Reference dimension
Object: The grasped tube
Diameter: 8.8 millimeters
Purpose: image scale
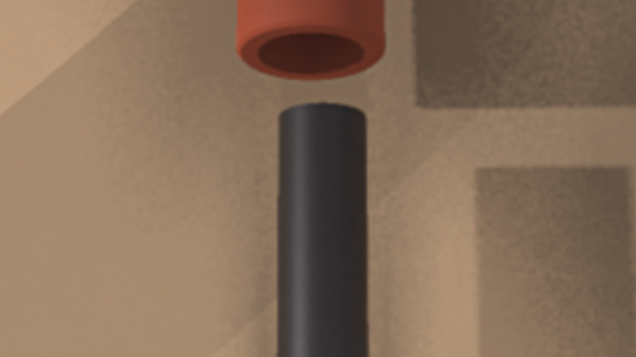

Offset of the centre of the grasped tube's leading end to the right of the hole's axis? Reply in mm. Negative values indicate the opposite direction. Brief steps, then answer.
Tip at [322, 118], hole at [311, 54]
Gap along the axis ≈ 6.7 mm
Pushed straight in, it lands at [322, 55]
Its miss has a component of 11.2 px right
Scale that way ≈ 10.0 px/mm
Offset = 11.2 / 10.0 = 1.1 mm
=> 1.1

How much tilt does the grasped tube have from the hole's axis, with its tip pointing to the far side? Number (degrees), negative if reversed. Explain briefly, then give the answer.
If it were straight, the grasped tube would be seen about 69° from end-on
It's seen about 70° from end-on
Its back end leans 70 - 69 = 1° to the far side, so its tip points to the near side
=> -1

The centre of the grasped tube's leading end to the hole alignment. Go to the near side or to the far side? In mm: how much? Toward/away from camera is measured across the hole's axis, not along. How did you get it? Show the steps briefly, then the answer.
Tip at [322, 118], hole at [311, 54]
Gap along the axis ≈ 6.7 mm
Pushed straight in, it lands at [322, 55]
Its miss has a component of 1.5 px to the far side
Scale that way ≈ 3.91 px/mm
Offset = 1.5 / 3.91 = 0.4 mm
=> 0.4 mm to the near side

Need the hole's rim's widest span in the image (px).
108

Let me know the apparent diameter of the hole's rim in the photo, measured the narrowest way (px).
42

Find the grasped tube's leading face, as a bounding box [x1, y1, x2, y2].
[278, 102, 366, 133]

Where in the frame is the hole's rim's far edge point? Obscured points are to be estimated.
[311, 74]

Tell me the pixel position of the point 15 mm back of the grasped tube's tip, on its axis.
[322, 264]

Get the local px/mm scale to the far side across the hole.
3.9

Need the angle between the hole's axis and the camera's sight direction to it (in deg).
67
